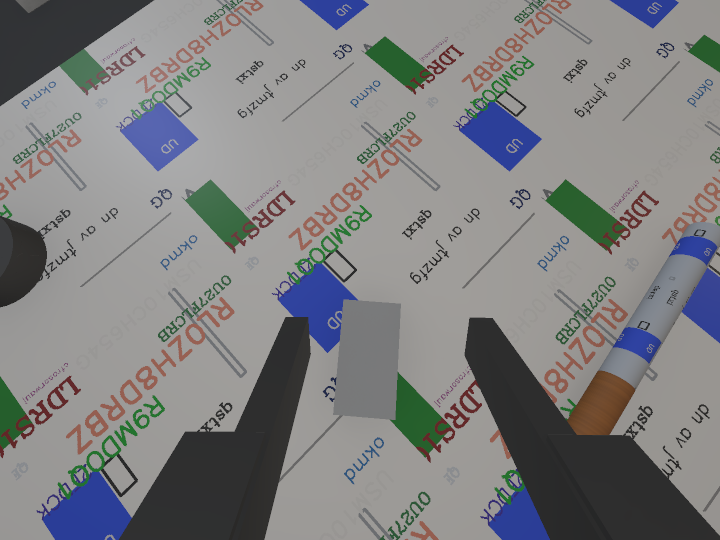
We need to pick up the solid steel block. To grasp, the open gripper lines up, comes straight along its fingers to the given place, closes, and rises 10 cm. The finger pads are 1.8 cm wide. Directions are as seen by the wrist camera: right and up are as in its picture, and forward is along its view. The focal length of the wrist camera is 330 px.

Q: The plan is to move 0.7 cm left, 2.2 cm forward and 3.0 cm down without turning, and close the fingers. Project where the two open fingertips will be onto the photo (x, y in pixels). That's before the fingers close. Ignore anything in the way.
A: [302, 386] and [436, 387]

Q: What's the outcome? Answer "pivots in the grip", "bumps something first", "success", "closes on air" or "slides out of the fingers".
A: success

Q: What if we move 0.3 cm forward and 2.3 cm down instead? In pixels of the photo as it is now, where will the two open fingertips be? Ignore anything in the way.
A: [311, 386] and [463, 387]
